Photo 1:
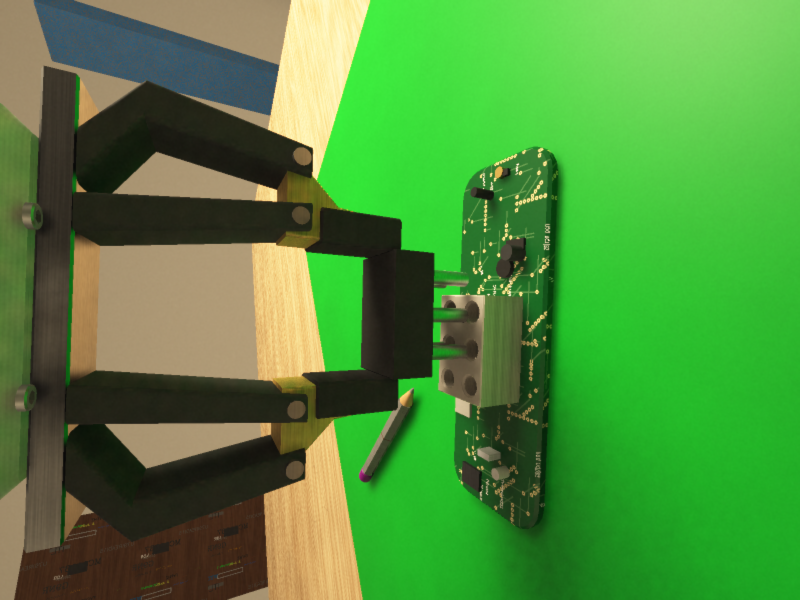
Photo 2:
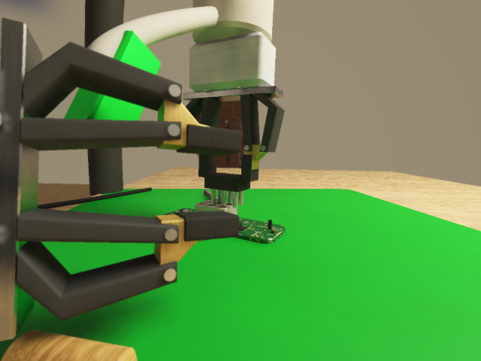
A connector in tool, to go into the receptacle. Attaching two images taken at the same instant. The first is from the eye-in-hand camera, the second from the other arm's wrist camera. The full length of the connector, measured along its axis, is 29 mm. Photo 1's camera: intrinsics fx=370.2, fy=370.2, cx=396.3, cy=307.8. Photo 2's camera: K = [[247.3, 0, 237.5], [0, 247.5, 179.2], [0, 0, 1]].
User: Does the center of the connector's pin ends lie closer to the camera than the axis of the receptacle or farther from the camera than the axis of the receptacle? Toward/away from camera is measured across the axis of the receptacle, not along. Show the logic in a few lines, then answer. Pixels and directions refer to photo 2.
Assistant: Photo 2: leading end at [226, 204], receptacle at [216, 204]
Photo 1: leading end at [453, 315], receptacle at [459, 347]
Let g be the gap along the axis, d the offset away from photo 2's camera, and s the offset to the right in photo 2
s ≈ 10.7 mm
In photo 2 it looks -0.4 mm out along the axis: 0.97 g + 0.23 d - 0.01 s = -0.4
In photo 1 it looks -11.0 mm across the axis (down is positive): 0.42 d - 0.91 s = -11.0
Solving: g = 0.4 mm, d = -3.0 mm
Answer: Closer

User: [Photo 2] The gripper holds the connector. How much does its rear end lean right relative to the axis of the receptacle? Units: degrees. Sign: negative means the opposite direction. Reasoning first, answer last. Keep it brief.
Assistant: Leading end at [226, 204]
20 mm back along its center line: [227, 184]
If it were straight, that would be at [227, 184]
The difference has a component of 0.4 px right
At about 1.03 px/mm, that's 0.4 / 1.03 = 0.4 mm
Its rear end leans asin(0.4 / 20) = 1° that way, so its leading end points left
Answer: 1

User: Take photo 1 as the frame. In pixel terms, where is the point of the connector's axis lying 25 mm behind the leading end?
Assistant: [388, 313]

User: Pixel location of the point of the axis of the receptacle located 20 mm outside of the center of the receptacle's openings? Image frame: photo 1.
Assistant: [407, 349]

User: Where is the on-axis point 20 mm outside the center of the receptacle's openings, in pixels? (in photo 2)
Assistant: [216, 184]

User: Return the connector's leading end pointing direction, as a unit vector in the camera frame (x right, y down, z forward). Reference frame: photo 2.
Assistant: [-0.04, 0.99, 0.12]

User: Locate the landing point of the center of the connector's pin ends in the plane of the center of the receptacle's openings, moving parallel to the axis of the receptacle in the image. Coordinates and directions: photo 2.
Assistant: [226, 204]

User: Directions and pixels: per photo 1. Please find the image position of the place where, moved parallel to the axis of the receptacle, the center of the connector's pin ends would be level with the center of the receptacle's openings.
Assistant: [454, 315]

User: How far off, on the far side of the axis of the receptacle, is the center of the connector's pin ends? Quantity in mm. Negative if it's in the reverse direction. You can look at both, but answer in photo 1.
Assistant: 2.3
